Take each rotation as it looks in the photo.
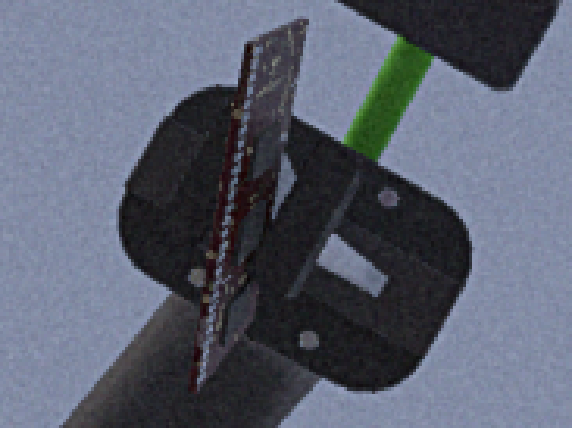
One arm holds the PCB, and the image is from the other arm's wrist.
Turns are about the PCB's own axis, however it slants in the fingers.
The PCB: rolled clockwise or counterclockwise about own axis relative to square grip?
Counterclockwise
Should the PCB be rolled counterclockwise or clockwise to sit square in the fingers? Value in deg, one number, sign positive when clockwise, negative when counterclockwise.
16.8
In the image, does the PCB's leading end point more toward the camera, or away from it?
Toward
